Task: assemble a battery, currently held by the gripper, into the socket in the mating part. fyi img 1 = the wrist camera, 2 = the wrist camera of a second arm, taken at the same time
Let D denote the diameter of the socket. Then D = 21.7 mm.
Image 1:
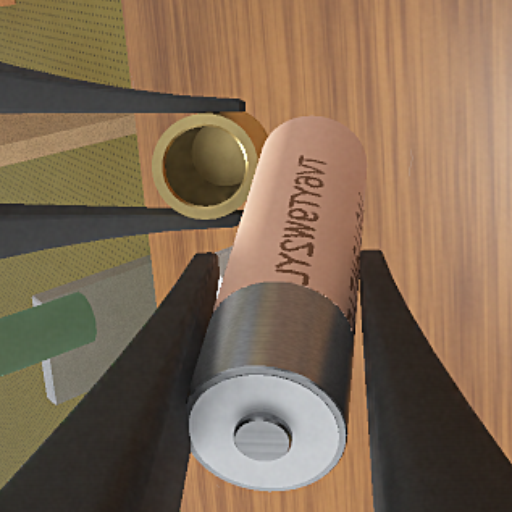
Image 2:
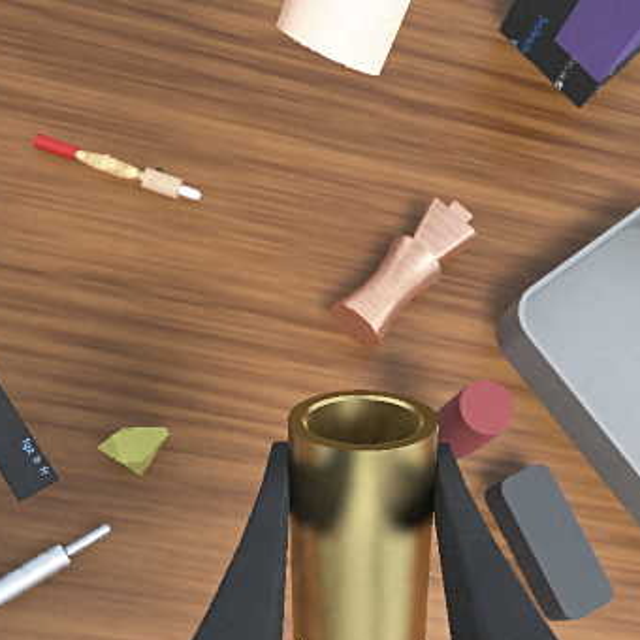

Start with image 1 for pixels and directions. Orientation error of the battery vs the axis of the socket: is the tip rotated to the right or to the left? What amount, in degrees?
Right, 4°

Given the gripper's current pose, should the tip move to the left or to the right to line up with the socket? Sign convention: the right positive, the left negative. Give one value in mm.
-30

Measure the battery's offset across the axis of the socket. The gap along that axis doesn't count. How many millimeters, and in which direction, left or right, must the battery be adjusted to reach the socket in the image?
30 mm, left

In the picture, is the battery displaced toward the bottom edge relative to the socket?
No

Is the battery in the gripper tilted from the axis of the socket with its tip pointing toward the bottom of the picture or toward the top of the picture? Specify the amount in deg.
Up, 23°

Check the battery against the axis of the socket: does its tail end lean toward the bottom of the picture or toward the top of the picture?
Down

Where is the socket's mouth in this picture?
(205, 166)

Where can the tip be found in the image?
(314, 162)

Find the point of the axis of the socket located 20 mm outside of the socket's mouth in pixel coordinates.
(193, 174)

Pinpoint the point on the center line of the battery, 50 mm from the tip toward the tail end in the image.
(283, 328)

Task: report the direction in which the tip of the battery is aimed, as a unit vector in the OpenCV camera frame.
[0.06, -0.42, 0.90]

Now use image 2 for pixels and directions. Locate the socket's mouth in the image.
(362, 418)

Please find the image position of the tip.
(327, 51)

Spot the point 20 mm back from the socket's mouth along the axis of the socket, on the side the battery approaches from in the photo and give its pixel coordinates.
(364, 315)

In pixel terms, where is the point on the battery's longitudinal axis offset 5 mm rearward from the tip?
(338, 24)

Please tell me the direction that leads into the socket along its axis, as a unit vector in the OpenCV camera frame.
[0.00, 0.90, 0.44]

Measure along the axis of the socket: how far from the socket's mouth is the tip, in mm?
62 mm

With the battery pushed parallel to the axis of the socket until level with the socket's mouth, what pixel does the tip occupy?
(328, 362)

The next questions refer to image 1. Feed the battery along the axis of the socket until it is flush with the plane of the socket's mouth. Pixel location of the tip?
(317, 141)
